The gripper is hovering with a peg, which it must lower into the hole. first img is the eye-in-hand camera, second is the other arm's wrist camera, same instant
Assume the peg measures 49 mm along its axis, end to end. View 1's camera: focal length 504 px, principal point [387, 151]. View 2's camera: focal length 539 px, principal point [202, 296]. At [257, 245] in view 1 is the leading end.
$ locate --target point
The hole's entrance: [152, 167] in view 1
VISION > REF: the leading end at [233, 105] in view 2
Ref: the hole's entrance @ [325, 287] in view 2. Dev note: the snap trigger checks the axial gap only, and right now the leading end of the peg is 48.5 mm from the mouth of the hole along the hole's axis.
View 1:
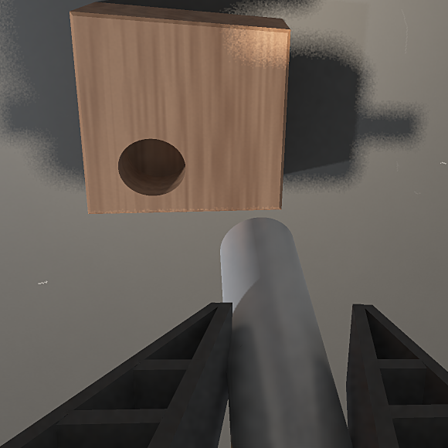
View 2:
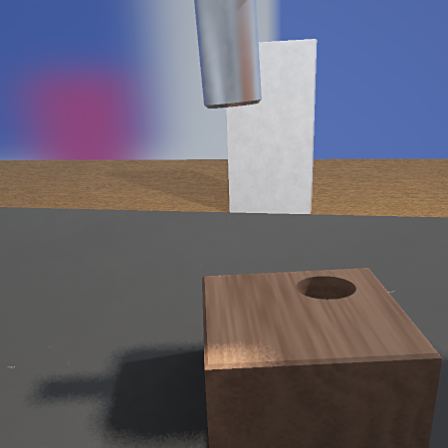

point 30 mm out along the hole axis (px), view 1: [132, 223]
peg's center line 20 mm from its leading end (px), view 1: [270, 319]
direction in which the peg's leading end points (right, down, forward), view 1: [-0.32, -0.40, 0.86]
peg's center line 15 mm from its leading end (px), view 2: [227, 33]
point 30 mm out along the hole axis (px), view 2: [330, 177]
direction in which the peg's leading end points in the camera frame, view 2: [0.10, 0.93, 0.36]
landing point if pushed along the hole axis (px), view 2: [238, 298]
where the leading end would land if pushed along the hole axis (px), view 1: [249, 153]
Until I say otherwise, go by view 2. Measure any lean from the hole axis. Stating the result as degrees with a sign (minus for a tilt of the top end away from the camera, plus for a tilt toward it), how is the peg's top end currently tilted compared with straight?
-2°
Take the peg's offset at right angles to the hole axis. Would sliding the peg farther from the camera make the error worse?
No
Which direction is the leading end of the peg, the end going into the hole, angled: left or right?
right
